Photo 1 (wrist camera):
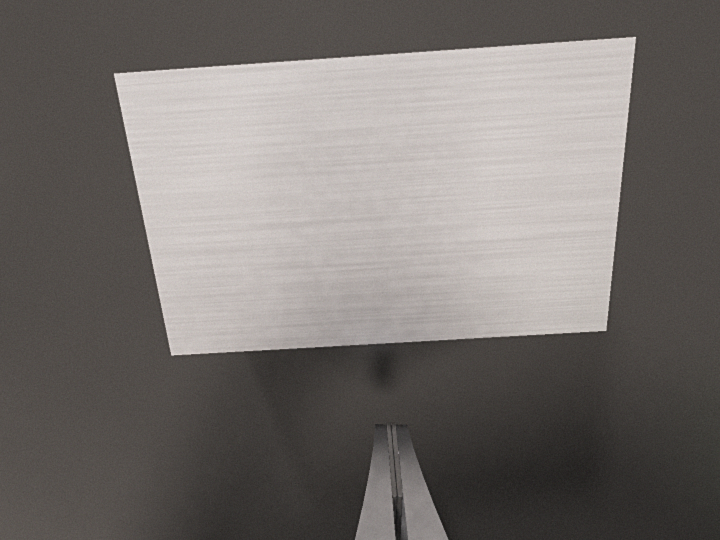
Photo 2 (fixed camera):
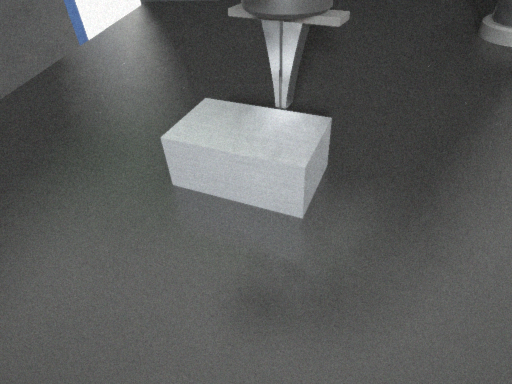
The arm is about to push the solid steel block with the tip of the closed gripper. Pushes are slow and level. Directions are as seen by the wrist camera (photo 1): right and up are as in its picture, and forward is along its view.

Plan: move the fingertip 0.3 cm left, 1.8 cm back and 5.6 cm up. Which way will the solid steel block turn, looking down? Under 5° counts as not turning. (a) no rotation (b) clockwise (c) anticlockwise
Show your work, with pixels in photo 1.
The push goes from [390, 443] to [383, 259].
In photo 1, it goes mostly up.
The center of mass is at [376, 197].
The push's line passes through the center of mass.
Pushing up, through the center of mass, slides it with almost no turn.
Answer: a
